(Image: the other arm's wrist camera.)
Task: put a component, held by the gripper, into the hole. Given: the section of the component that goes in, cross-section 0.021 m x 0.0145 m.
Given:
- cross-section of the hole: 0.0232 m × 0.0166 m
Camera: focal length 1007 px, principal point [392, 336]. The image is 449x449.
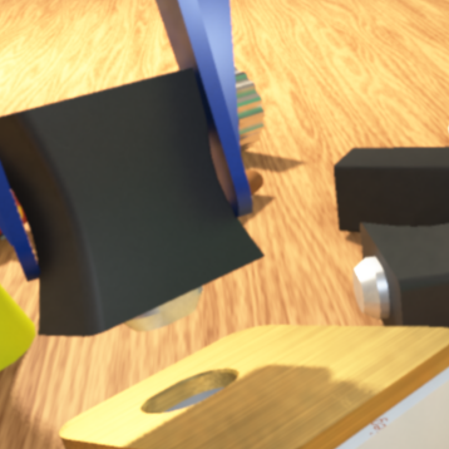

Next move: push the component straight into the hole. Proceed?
Yes. It's lined up and straight, so push it straight in.
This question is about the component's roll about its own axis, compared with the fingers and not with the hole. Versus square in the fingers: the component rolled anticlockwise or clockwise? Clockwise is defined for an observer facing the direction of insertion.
Anticlockwise
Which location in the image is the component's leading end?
[165, 319]
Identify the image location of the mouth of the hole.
[190, 390]
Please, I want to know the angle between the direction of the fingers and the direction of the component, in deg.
8
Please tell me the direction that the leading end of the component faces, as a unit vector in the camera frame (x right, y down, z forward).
[0.23, 0.92, 0.30]
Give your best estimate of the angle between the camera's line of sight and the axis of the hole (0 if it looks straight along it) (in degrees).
73
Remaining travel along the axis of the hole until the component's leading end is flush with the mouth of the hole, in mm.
18 mm
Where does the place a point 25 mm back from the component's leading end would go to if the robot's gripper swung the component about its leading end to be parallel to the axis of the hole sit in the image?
[129, 211]
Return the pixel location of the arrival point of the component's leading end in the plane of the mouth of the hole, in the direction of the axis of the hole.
[189, 391]
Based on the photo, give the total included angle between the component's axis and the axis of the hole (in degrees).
0
